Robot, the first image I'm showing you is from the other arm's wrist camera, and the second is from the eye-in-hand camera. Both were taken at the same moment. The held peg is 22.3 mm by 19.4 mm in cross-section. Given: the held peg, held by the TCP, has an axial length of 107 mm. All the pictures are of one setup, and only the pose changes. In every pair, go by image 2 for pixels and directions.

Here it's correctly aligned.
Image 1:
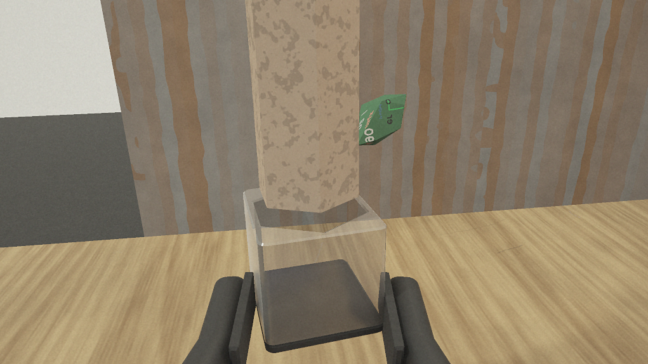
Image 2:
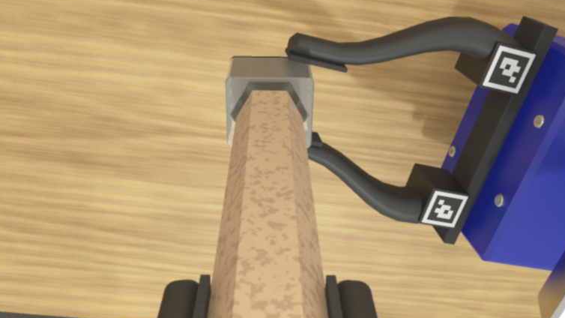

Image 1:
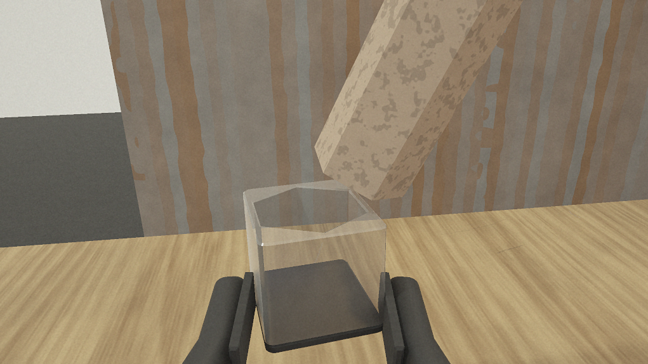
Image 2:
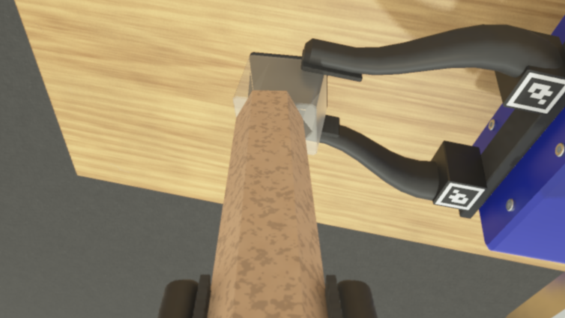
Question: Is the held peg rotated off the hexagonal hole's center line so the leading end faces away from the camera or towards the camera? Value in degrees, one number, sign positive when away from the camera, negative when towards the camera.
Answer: 25.7

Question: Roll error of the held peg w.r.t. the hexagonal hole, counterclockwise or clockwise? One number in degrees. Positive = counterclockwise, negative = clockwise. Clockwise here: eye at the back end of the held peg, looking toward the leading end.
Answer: -2.1
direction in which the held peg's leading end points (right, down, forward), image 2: [-0.02, -0.47, 0.88]

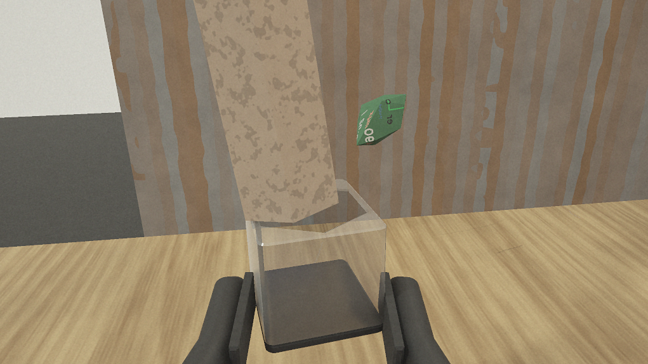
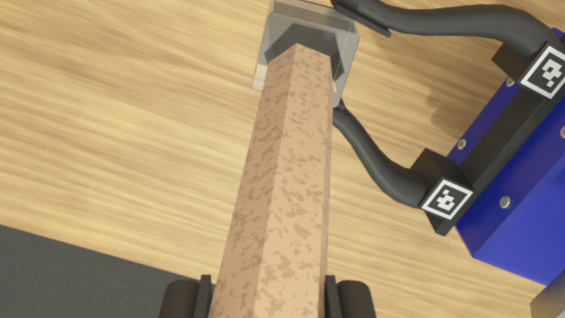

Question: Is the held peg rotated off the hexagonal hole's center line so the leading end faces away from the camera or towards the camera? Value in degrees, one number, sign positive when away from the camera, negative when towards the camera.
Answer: -6.3

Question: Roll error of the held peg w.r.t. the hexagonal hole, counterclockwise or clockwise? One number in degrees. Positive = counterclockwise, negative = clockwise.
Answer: -8.1
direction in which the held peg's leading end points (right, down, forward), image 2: [0.09, -0.61, 0.79]

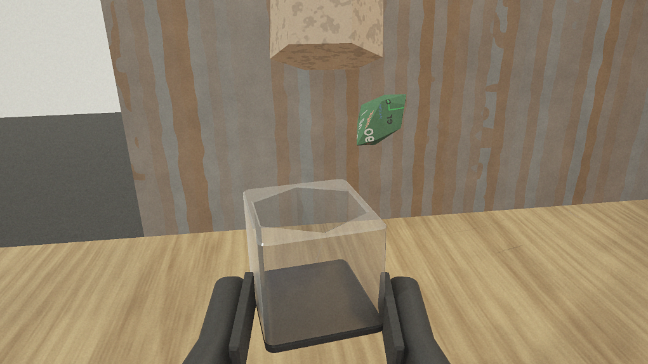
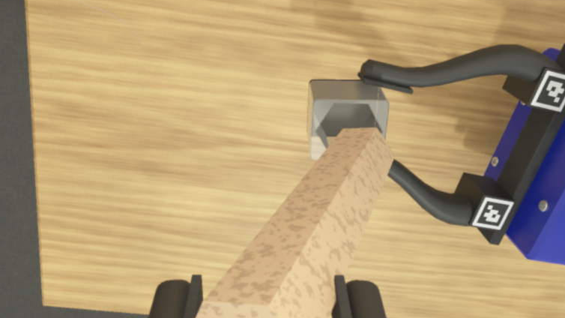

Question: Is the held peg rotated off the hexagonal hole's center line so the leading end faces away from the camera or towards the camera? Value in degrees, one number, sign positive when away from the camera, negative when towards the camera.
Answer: 13.7

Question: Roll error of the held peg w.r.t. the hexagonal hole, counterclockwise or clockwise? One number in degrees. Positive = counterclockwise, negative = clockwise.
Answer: 9.2
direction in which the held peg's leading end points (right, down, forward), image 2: [0.31, -0.32, 0.90]

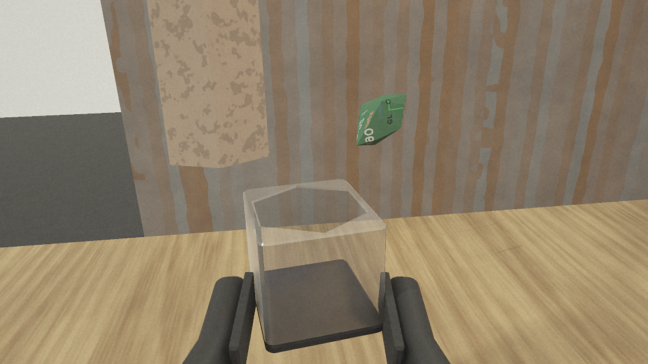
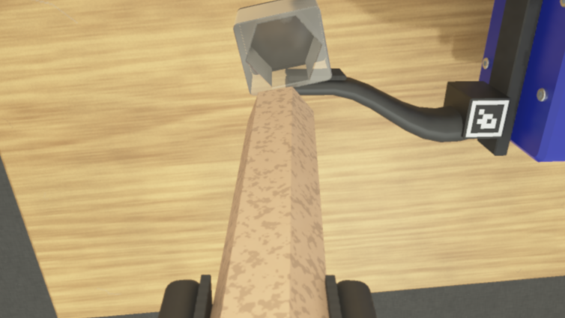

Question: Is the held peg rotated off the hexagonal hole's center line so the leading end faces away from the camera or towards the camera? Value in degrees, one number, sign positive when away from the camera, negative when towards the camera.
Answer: -0.3

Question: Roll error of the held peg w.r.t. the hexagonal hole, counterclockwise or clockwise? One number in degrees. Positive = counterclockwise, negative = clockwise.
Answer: -2.1
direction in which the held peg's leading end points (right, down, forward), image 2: [0.02, -0.47, 0.88]

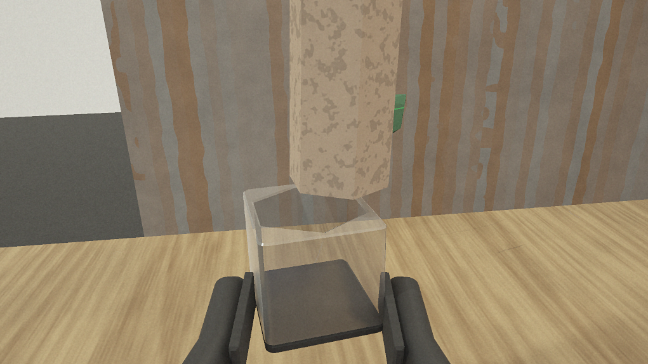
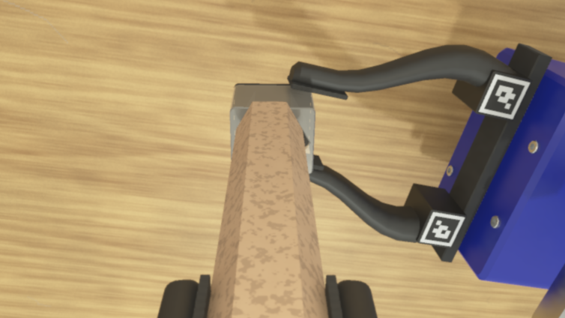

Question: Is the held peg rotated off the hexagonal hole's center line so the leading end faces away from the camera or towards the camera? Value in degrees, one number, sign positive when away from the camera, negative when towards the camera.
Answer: 2.8

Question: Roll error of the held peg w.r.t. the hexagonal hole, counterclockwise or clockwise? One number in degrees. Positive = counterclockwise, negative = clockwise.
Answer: 0.0
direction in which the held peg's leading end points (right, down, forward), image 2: [-0.02, -0.43, 0.90]
